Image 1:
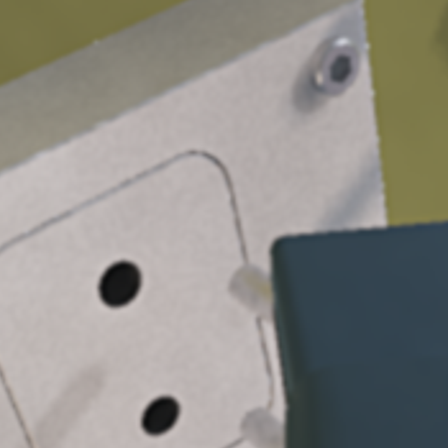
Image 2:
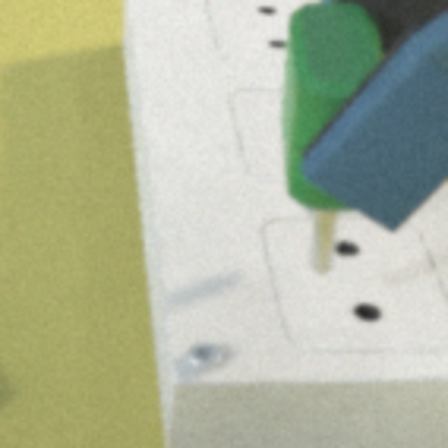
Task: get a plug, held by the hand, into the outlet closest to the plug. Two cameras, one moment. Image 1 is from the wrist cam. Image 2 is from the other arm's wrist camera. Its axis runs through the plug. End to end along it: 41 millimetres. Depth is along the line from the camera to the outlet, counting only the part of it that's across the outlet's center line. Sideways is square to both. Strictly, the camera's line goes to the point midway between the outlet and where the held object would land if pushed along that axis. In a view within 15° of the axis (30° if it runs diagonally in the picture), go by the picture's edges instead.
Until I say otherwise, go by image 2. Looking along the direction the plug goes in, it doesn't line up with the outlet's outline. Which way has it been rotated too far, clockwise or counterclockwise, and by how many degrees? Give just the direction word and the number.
clockwise 7

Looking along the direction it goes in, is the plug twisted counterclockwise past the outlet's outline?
No.

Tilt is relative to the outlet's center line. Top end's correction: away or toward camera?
toward

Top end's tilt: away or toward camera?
away

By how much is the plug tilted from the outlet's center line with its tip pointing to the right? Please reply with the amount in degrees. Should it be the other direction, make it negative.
1

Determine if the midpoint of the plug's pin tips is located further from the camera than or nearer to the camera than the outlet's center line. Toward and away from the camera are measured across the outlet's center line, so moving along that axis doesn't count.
Nearer

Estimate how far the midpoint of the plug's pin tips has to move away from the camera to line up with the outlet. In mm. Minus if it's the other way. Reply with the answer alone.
2

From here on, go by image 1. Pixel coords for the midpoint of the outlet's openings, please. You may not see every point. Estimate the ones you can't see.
(141, 353)

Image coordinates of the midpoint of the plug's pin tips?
(247, 354)

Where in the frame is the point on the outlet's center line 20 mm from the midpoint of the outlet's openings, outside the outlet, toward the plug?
(239, 432)

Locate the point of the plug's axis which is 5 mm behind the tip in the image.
(274, 374)

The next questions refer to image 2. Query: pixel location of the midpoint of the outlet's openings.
(356, 279)

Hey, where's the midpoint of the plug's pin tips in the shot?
(316, 238)

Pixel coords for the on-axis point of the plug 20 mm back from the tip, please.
(326, 144)

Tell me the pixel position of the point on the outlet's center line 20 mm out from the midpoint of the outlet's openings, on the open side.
(370, 192)

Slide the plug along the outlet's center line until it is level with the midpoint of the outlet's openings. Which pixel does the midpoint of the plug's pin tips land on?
(311, 278)

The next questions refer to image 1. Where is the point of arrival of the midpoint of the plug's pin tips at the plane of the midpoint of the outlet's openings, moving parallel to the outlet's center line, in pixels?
(202, 323)

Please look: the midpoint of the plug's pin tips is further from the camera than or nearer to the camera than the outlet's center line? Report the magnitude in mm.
Further, 5 mm
